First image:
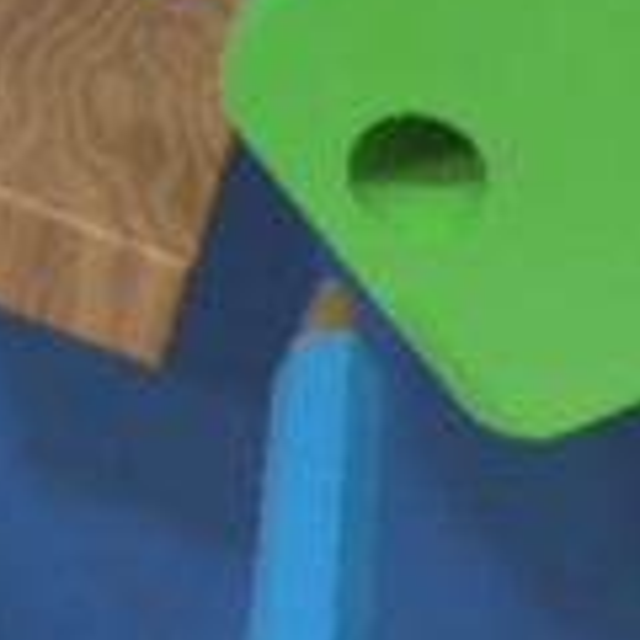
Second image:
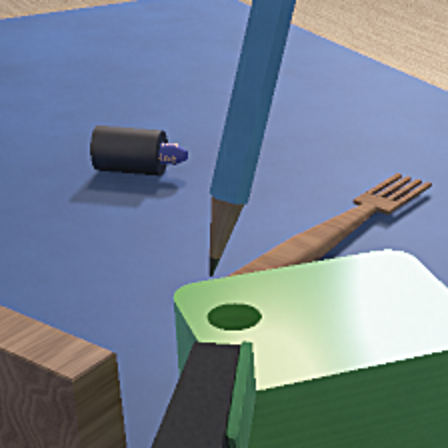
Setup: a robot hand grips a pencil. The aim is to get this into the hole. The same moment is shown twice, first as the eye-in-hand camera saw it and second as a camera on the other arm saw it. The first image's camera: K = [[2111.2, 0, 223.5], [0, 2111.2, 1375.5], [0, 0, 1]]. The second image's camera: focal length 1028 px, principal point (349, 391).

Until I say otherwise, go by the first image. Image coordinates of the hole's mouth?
(417, 178)
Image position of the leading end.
(335, 268)
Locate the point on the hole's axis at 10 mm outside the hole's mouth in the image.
(397, 253)
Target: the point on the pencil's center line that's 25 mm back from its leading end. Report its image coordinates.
(326, 401)
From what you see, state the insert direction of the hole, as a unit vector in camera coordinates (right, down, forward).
[0.22, -0.92, 0.32]
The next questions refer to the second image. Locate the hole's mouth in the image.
(234, 316)
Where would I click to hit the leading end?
(210, 276)
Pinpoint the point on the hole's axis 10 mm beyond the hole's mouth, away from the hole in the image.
(233, 284)
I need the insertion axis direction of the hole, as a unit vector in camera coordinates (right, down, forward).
[-0.04, 0.82, 0.57]
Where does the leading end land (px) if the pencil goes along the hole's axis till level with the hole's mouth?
(212, 315)
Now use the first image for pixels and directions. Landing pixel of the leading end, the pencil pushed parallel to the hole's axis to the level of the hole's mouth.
(359, 180)
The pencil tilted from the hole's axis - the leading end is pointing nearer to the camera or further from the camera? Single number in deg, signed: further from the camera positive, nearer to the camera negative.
18
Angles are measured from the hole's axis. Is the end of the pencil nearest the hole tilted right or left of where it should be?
left
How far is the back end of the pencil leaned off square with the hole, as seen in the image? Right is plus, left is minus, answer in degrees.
6°
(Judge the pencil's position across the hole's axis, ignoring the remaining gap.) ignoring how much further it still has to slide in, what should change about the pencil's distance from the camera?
make it closer
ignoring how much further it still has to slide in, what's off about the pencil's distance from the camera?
it's too far
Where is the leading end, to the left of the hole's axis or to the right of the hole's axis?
Left
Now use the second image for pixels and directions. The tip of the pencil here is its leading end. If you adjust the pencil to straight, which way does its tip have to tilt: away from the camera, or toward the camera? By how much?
Away from the camera, 13 degrees
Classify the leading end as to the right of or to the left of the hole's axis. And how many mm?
6 mm left
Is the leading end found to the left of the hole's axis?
Yes
